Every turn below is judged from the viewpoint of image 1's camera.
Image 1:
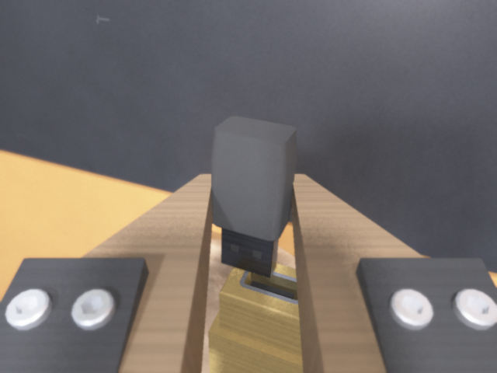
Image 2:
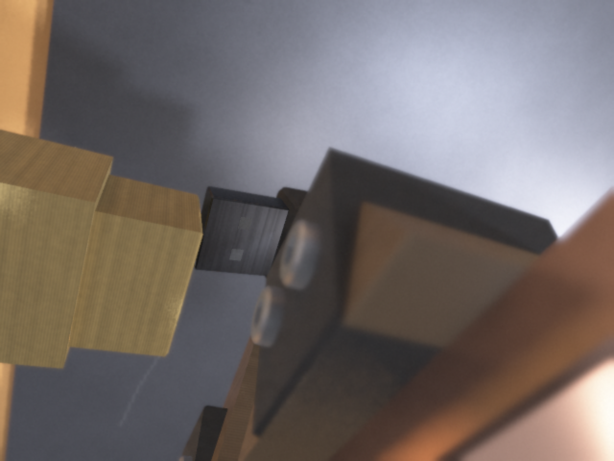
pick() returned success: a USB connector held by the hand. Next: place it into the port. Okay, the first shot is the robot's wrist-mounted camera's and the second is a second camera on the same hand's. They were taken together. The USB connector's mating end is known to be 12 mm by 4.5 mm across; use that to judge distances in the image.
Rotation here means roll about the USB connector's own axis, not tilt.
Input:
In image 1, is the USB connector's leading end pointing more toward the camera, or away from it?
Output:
Away
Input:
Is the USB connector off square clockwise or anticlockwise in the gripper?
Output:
Clockwise
